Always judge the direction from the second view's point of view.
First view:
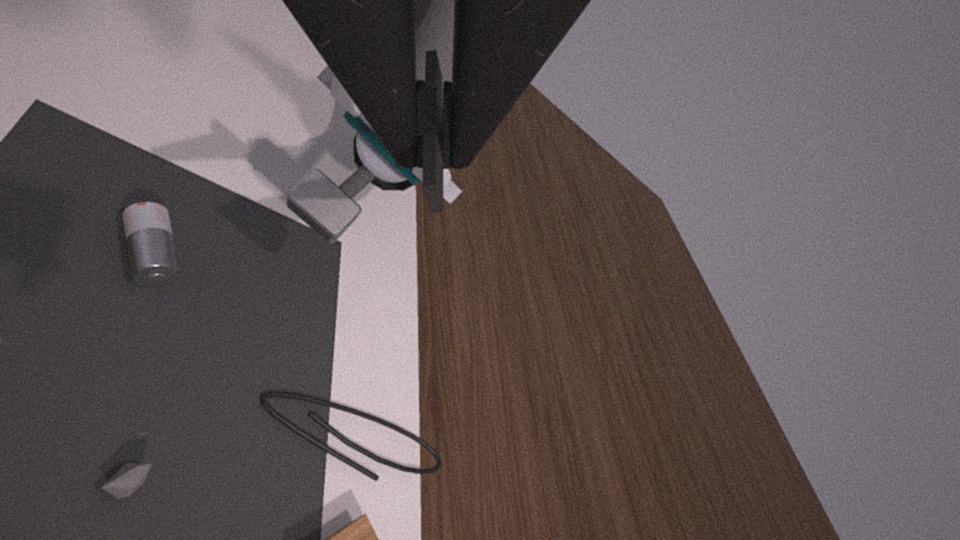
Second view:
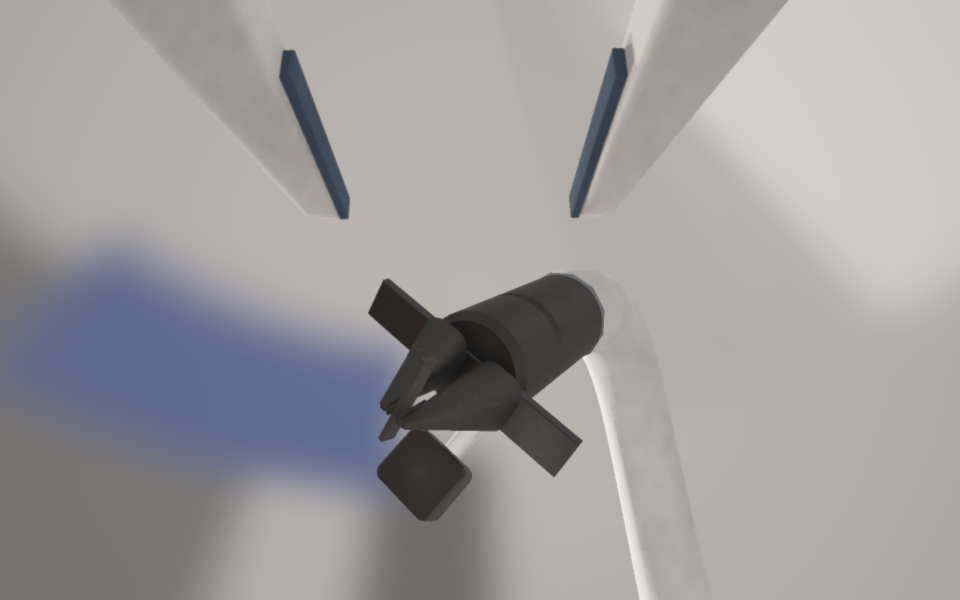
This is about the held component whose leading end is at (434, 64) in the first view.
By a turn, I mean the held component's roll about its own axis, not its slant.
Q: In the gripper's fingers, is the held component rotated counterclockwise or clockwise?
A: clockwise
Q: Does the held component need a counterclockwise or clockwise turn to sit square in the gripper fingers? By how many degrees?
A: counterclockwise, 13°
